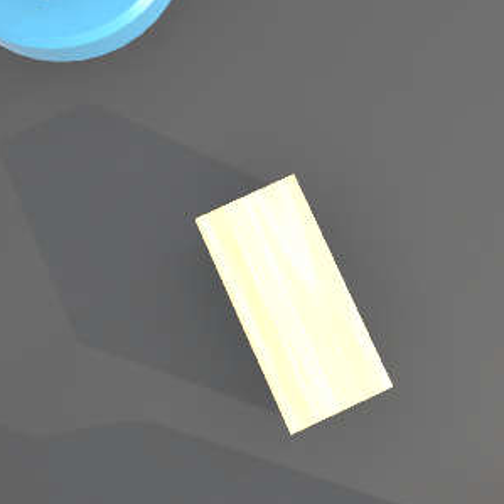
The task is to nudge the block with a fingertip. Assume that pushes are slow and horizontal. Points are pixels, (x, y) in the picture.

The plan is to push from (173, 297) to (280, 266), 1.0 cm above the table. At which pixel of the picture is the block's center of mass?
(292, 302)

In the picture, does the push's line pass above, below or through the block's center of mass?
Above it

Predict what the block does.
It slides, and turns clockwise by about 40° (seen from above).
